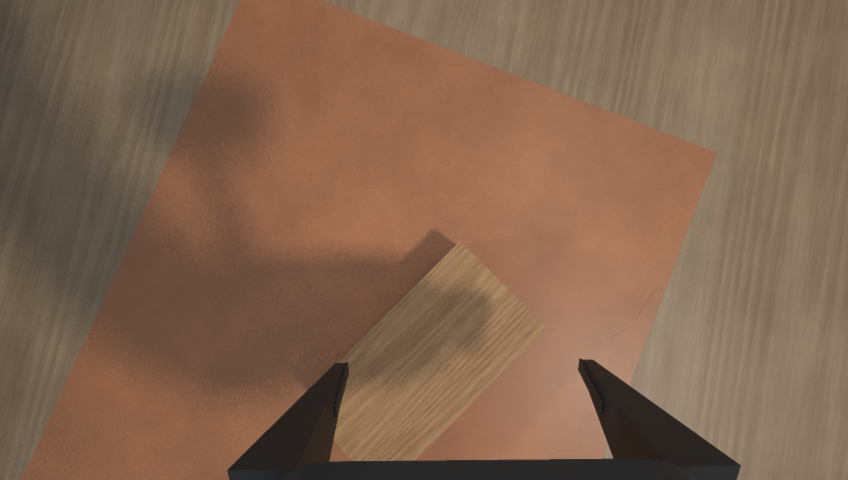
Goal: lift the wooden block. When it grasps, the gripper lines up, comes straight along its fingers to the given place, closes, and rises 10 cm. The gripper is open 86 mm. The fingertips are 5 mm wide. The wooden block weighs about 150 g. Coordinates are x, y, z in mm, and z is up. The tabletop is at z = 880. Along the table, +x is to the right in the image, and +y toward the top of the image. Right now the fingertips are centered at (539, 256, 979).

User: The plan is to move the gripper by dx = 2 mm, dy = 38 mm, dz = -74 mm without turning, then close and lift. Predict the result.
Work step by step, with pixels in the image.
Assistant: Open fingertips: (378, 267) and (535, 264)
Their height above the table: 25 mm
Way in: clear.
The fingers overlap it by 10 mm from their tips.
They meet a corner or a slope.
That's too steep for friction to hold.
Answer: It slips out of the fingers as they lift.
